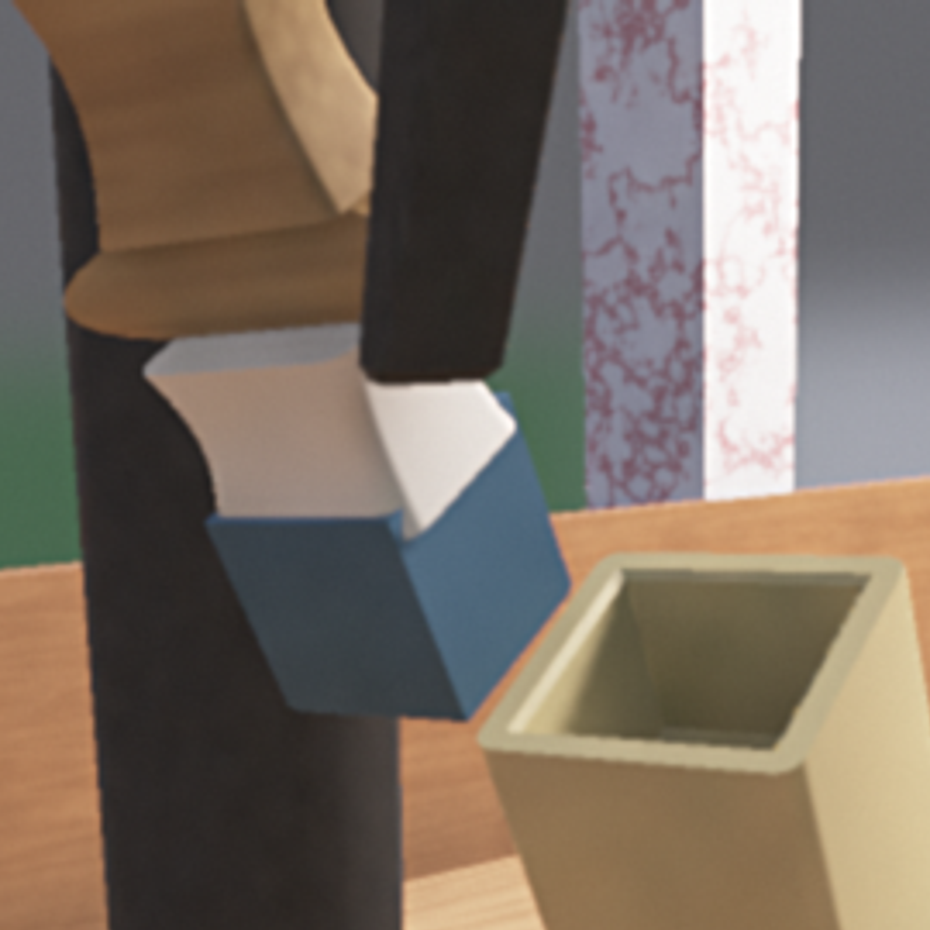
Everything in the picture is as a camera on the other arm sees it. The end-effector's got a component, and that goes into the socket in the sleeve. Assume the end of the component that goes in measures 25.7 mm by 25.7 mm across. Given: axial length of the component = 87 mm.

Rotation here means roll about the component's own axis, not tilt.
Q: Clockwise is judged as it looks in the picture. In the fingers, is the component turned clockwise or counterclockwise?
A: Counterclockwise
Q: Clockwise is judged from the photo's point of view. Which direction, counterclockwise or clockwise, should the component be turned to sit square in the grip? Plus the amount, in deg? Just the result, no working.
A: Clockwise, 25°
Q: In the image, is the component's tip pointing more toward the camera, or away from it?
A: Away
